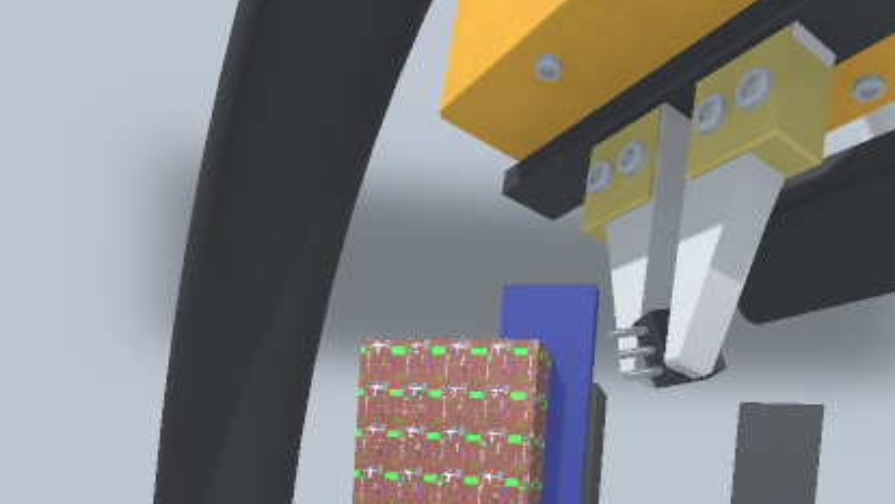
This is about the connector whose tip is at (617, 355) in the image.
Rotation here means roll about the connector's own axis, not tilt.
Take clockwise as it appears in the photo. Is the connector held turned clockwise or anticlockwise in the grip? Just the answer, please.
anticlockwise
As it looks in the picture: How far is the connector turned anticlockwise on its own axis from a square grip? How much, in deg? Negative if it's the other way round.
14
